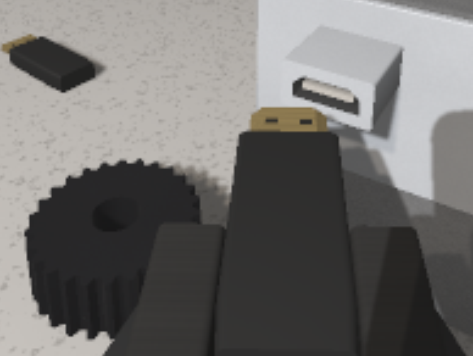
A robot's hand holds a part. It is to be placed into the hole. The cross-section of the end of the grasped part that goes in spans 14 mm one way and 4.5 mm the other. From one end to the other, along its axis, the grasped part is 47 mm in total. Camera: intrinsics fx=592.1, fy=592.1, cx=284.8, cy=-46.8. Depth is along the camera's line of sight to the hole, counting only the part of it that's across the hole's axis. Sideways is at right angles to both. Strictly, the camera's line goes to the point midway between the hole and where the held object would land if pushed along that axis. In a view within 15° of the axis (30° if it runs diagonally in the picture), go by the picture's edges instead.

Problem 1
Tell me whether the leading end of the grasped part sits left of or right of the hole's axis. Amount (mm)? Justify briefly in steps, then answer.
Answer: Leading end at [288, 116], hole at [325, 94]
Gap along the axis ≈ 11.3 mm
Pushed straight in, it lands at [314, 88]
Its miss has a component of 12.2 px left
Scale that way ≈ 5.06 px/mm
Offset = 12.2 / 5.06 = 2.4 mm
So: 2.4 mm left
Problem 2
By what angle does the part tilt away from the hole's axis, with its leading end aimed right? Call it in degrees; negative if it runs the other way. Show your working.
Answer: Leading end at [288, 116]
30 mm back along its center line: [287, 250]
If it were straight, that would be at [192, 222]
The difference has a component of 89.3 px right
At about 7.33 px/mm, that's 89.3 / 7.33 = 12.2 mm
Its back end leans asin(12.2 / 30) = 24° that way, so its leading end points left
So: -24
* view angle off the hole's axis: 38°
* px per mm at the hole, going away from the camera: 3.9
